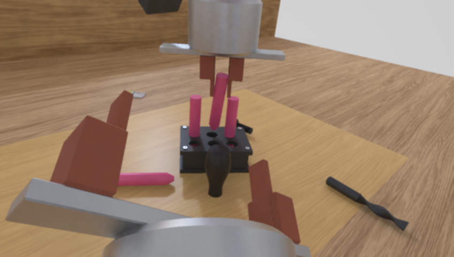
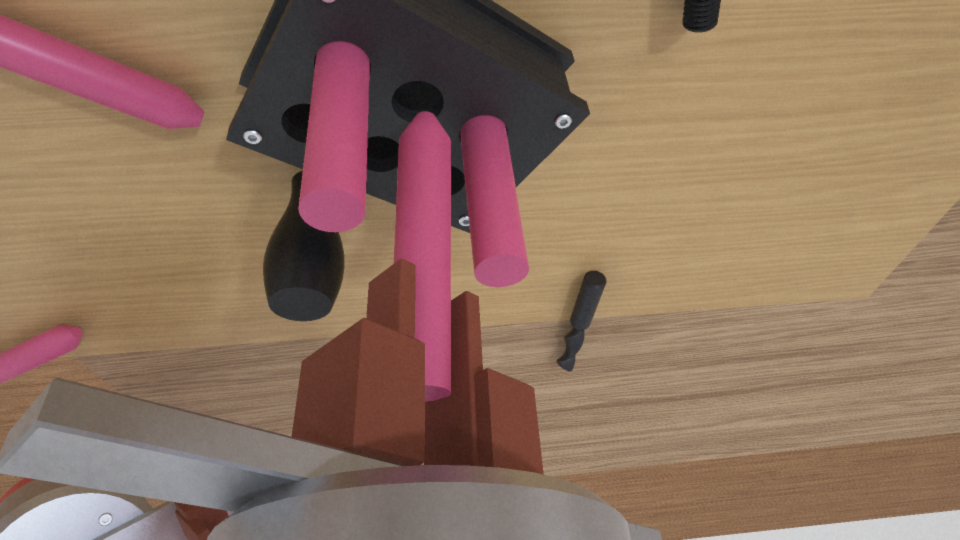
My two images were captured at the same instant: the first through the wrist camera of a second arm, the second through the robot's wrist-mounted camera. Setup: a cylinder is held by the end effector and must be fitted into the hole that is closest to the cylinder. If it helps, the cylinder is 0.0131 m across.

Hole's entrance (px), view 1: [211, 134]
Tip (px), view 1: [213, 129]
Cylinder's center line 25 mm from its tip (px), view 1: [216, 112]
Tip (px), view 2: [425, 118]
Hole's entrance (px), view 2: [417, 102]
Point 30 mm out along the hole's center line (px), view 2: [421, 184]
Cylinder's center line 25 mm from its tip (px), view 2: [423, 199]
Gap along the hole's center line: 0.007 m
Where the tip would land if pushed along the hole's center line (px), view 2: [424, 101]
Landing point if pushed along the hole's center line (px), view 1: [212, 134]

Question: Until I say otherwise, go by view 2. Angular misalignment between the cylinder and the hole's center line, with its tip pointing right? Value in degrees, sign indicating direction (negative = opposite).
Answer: 3

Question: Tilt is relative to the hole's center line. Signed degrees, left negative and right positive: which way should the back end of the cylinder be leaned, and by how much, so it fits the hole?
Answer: +3°

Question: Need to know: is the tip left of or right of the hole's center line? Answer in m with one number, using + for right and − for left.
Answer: 0.002

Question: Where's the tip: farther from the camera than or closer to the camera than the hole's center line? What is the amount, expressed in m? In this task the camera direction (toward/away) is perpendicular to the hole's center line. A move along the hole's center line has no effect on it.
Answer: 0.000 m

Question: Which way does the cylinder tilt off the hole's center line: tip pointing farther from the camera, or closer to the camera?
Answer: Closer

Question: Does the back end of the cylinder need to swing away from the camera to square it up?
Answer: No

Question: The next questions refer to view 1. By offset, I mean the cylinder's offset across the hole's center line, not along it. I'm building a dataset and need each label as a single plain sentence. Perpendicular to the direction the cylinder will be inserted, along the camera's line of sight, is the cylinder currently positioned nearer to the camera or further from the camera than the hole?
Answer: It is positioned further from the camera.

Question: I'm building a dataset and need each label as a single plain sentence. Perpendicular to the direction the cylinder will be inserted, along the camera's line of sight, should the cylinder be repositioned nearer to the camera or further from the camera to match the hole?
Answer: It should be repositioned nearer to the camera.
